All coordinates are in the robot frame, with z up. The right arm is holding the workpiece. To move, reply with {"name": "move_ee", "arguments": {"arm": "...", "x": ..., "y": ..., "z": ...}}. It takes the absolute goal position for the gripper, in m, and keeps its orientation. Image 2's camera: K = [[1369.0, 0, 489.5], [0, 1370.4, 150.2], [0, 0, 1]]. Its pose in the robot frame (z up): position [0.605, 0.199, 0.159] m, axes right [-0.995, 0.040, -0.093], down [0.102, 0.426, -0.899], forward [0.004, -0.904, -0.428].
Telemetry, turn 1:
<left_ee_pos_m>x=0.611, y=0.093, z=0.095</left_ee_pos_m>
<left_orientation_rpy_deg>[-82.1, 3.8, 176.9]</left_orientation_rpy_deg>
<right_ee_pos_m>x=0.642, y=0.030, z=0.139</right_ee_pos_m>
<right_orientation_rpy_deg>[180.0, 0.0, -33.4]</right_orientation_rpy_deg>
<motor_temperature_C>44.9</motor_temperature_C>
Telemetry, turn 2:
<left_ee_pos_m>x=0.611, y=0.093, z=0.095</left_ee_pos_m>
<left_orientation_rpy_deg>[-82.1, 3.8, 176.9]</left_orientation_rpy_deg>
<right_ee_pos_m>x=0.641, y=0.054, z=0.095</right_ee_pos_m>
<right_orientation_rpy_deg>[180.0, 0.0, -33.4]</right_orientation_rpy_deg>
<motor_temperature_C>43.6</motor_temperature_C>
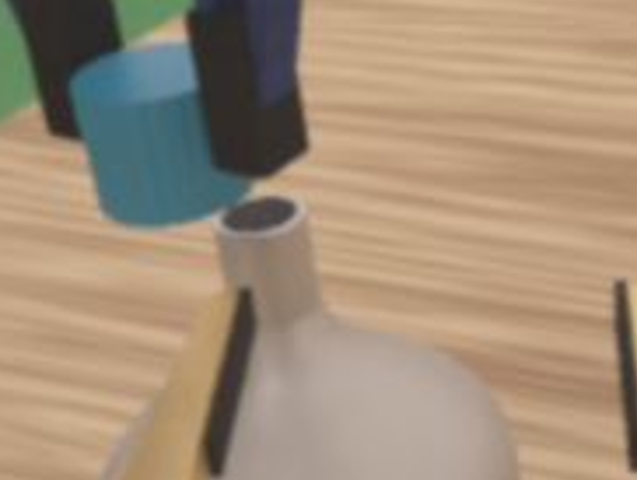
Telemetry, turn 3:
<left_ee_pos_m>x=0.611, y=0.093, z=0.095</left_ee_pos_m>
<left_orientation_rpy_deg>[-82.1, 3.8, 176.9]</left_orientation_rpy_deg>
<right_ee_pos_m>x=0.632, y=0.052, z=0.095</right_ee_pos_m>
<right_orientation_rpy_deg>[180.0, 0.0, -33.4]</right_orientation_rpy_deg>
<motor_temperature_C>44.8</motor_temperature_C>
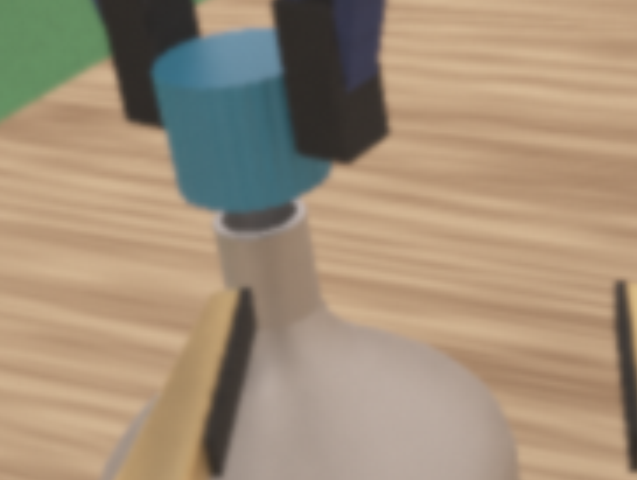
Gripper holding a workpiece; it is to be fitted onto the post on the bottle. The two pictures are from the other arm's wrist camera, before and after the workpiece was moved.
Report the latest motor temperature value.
44.8 C
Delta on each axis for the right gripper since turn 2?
x=-0.009, y=-0.002, z=0.000
